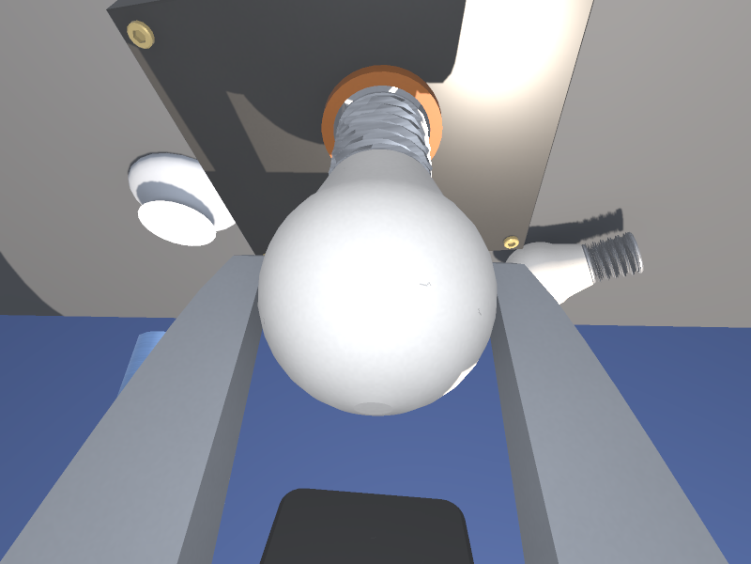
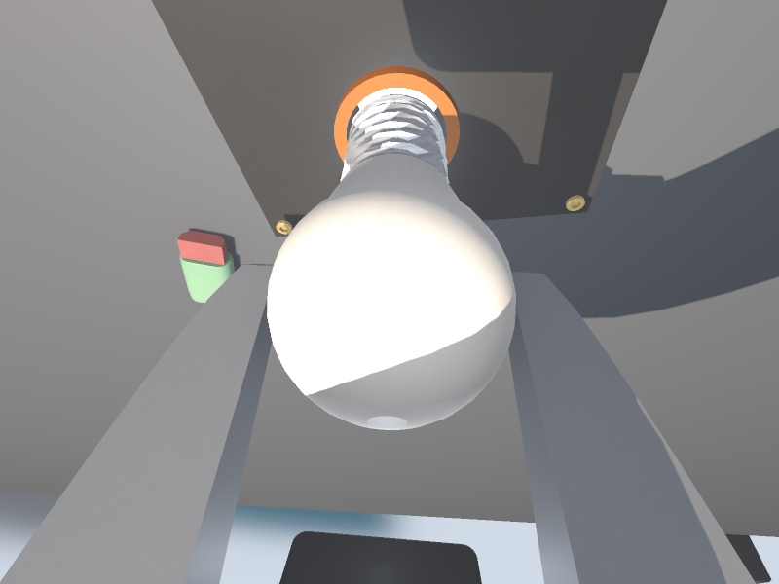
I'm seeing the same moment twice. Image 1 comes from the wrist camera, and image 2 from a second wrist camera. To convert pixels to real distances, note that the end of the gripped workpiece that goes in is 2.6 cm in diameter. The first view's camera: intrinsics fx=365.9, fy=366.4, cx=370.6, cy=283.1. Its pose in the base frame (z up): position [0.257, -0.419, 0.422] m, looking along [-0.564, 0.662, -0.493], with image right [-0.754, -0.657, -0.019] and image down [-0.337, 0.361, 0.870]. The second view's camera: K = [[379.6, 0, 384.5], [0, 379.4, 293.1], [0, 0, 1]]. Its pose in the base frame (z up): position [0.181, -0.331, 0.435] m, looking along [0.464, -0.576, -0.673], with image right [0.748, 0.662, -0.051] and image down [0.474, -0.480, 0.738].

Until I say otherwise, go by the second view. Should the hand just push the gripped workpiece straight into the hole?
Yes. It's lined up and straight, so slide it straight in.
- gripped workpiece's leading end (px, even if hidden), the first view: (381, 134)
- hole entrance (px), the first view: (381, 134)
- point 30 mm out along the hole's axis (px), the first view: (379, 208)
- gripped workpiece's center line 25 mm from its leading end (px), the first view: (380, 194)
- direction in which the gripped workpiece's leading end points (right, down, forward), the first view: [0.04, -0.81, 0.59]
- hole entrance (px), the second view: (396, 138)
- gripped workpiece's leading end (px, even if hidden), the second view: (396, 139)
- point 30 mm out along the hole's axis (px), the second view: (394, 214)
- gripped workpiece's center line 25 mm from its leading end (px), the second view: (394, 200)
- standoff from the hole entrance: 0.2 mm
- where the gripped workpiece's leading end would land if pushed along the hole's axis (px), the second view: (396, 139)
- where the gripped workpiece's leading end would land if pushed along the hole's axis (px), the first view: (381, 134)
